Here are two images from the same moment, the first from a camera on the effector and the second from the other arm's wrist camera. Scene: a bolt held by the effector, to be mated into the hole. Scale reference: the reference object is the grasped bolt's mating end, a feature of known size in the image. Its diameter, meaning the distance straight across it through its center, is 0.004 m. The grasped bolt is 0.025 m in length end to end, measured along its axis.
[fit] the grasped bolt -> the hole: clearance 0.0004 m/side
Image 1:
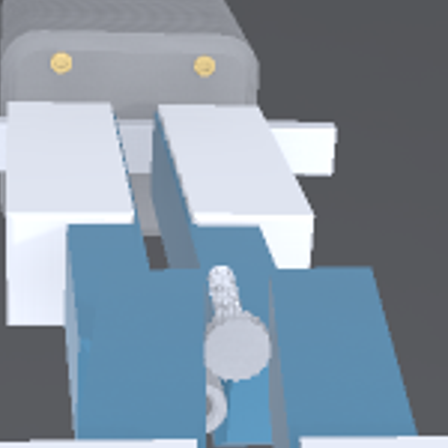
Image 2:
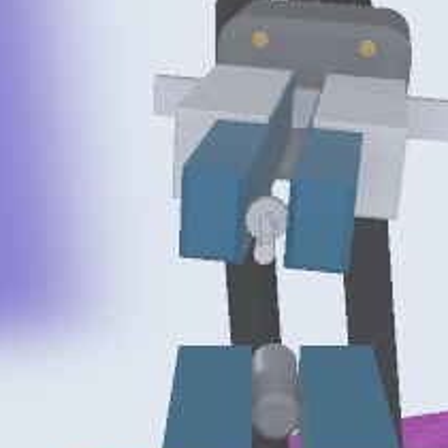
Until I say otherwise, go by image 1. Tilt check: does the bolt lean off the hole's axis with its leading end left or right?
Right
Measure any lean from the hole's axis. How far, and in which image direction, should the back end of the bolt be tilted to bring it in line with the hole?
2° to the right
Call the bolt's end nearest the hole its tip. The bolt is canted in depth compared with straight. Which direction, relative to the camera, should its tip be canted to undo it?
Toward the camera
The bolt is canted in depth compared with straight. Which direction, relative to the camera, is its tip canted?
Away from the camera
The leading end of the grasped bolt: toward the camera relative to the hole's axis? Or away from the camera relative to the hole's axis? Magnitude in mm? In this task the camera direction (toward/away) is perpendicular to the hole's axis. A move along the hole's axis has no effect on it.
Toward, 21.5 mm
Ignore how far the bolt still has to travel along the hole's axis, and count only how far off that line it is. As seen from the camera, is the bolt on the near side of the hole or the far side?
near
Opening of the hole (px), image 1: (197, 409)
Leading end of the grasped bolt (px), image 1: (220, 276)
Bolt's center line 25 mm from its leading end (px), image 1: (237, 349)
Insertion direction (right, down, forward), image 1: [-0.14, -0.38, 0.91]
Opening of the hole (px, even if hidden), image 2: (274, 364)
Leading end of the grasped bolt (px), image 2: (264, 255)
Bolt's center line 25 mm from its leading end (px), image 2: (268, 216)
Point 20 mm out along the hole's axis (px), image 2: (272, 326)
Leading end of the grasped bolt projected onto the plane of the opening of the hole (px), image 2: (264, 255)
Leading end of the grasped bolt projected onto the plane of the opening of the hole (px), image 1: (220, 276)
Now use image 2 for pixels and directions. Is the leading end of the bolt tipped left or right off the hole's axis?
Left
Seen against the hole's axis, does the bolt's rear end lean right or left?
Right
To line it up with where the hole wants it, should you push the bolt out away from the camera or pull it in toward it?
Push out
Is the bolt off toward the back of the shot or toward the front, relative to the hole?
Toward the front
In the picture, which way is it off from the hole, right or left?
left
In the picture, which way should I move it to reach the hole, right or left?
right
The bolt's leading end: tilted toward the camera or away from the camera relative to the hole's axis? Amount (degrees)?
Away, 1°
